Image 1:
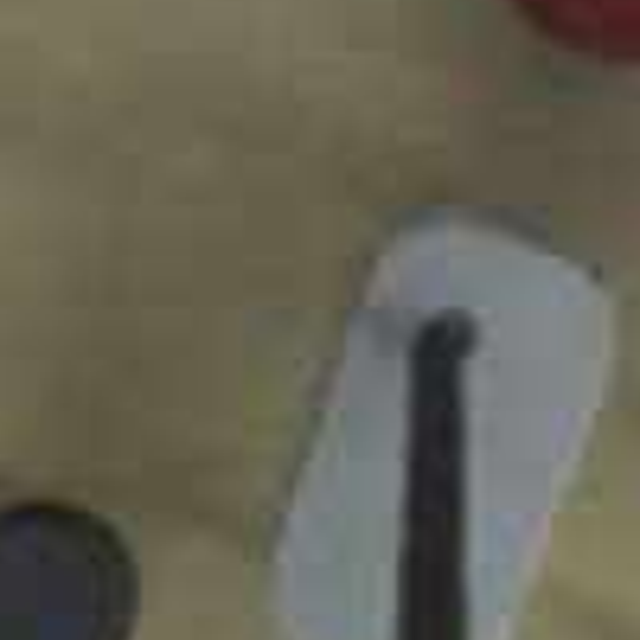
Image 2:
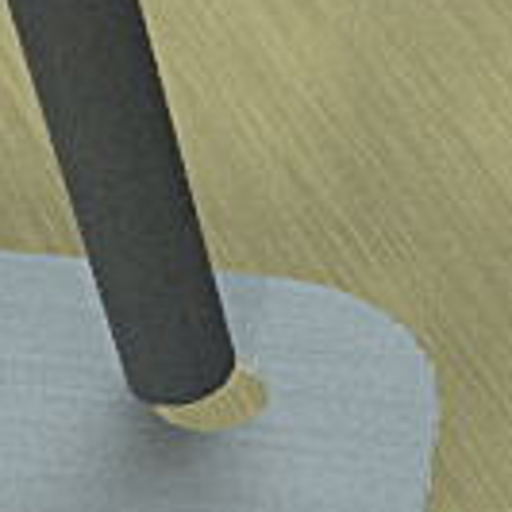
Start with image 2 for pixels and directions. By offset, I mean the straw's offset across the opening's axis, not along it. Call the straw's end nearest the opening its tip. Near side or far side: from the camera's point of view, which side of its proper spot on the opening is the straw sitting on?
Far side
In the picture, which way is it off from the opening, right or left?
left
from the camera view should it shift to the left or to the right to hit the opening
to the right
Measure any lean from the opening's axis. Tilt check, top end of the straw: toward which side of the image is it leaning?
Left
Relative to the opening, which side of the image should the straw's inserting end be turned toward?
Left
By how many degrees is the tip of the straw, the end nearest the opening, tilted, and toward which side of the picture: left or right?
10° to the right
